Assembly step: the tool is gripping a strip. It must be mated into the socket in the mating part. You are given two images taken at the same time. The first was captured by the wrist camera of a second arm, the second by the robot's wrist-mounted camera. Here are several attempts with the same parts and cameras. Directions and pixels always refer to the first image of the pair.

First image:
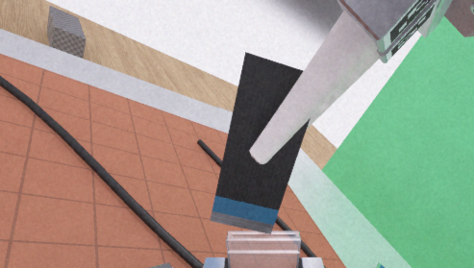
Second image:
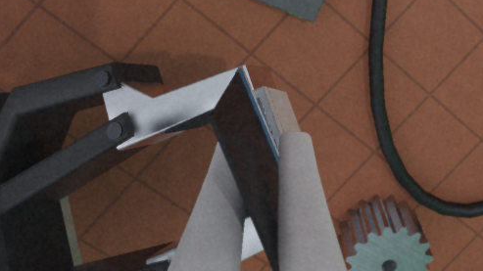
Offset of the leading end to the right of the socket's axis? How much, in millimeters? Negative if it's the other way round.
-8
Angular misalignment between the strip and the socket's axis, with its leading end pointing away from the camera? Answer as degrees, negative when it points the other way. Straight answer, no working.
-5
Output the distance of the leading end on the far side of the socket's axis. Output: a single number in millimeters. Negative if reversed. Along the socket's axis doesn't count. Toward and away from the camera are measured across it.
1

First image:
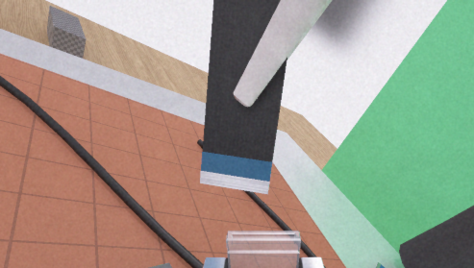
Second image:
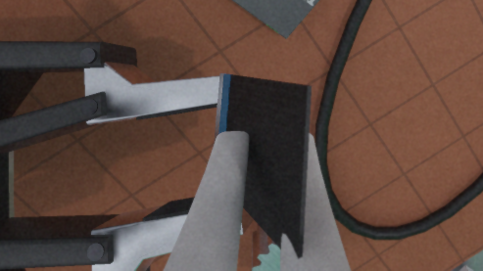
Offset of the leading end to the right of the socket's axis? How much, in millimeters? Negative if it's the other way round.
-10
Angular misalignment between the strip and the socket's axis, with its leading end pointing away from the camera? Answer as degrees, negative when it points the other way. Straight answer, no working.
-19
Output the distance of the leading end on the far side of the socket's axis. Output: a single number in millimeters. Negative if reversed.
-1

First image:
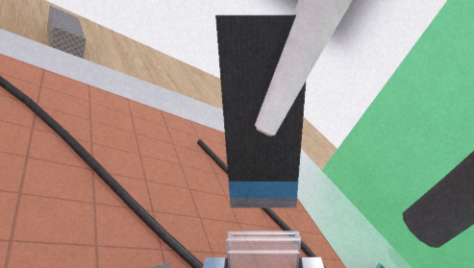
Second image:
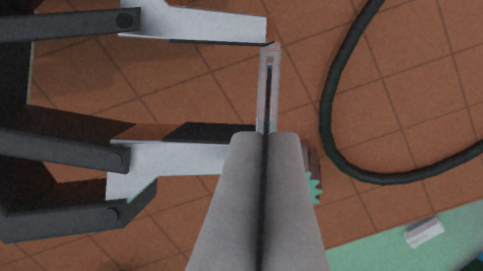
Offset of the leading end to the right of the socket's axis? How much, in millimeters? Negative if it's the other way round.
0
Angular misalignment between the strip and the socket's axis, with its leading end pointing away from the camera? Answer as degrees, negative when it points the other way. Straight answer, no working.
0
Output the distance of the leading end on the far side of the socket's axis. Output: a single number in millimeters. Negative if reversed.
0

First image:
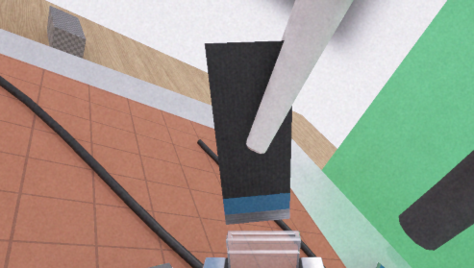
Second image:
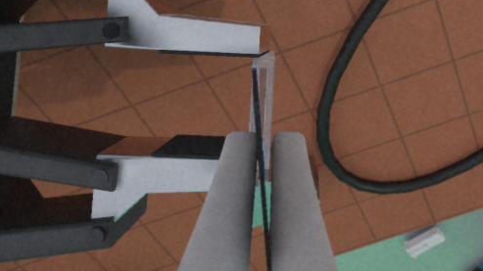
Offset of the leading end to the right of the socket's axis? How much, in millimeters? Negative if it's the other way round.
-2
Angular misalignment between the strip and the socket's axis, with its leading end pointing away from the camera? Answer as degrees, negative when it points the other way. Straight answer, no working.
-2
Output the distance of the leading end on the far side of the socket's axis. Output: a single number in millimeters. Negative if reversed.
-1
